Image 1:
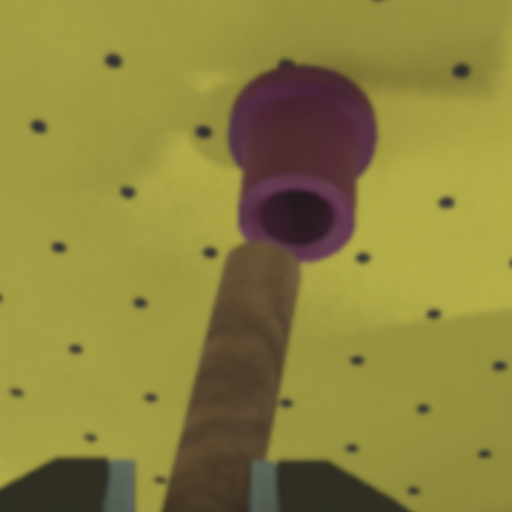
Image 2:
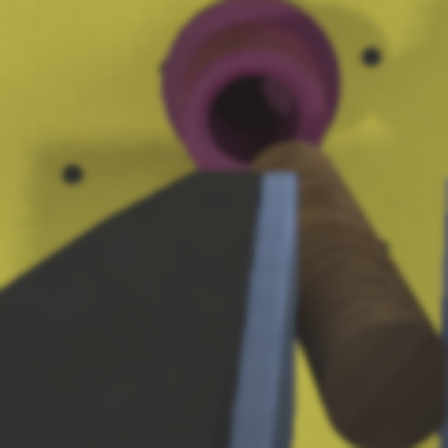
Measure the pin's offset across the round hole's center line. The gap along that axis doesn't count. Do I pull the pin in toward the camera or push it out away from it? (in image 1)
Push it out away from the camera, 3 mm.
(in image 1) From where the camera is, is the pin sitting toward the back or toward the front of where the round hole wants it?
front
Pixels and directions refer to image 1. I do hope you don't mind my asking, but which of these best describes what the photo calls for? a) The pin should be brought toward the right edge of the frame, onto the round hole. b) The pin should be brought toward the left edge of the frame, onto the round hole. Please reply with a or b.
a
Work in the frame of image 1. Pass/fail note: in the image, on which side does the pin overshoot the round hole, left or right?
Left
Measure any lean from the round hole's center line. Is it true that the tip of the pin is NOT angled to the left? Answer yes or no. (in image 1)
yes
